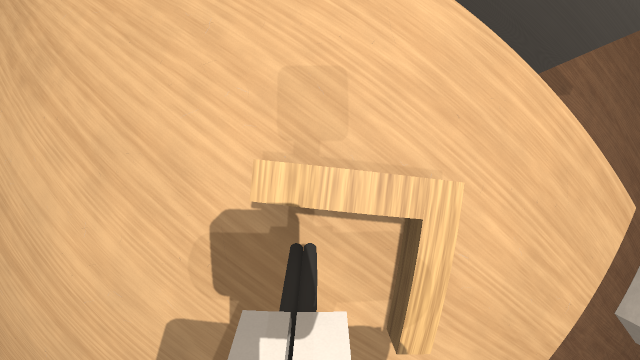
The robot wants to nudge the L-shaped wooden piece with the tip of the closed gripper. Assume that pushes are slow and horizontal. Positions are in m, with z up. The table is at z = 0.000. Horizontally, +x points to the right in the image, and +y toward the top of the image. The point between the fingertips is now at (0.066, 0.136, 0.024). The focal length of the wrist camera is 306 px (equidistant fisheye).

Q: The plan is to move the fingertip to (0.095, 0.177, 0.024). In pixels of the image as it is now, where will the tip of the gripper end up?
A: (361, 180)

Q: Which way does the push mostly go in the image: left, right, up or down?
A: up

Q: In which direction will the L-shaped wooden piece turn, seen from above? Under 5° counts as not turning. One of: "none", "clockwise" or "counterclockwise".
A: clockwise
